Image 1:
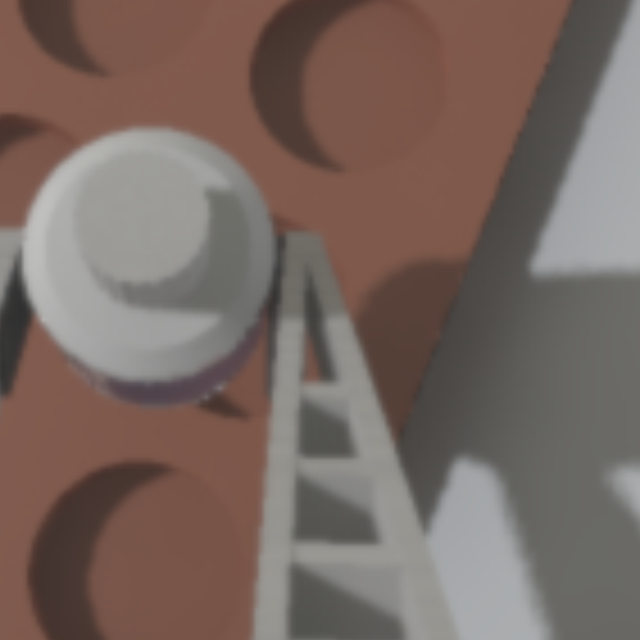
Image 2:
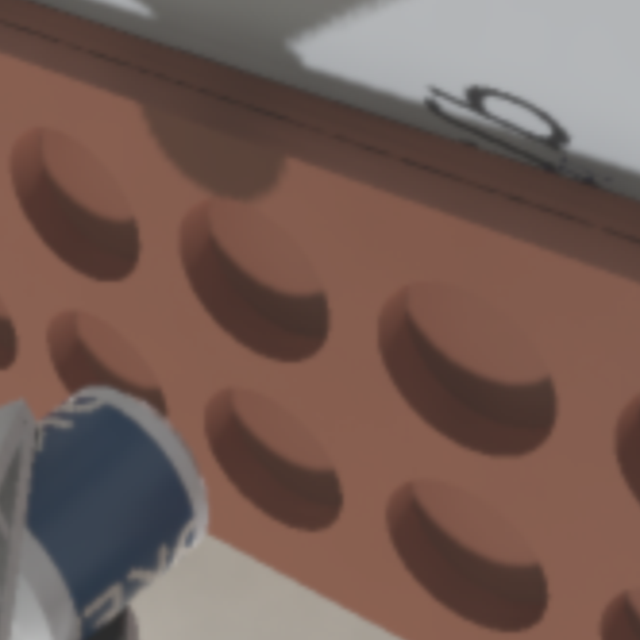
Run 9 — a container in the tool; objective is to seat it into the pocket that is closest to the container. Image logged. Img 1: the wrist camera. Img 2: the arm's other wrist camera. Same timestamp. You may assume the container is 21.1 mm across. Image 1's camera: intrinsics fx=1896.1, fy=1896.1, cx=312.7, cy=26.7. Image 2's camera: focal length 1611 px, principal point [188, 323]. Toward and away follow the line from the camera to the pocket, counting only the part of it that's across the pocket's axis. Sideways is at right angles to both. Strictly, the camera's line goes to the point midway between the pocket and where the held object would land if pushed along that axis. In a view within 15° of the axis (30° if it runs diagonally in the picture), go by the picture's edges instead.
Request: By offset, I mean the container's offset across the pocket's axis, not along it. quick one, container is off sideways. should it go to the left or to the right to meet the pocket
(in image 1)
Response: to the right
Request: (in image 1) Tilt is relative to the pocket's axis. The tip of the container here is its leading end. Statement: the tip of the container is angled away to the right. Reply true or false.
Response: false
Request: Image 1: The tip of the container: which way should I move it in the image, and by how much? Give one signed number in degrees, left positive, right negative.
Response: -3°
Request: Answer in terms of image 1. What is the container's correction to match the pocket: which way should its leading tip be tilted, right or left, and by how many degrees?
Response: Right, 3 degrees
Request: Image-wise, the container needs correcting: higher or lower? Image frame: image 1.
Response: Higher
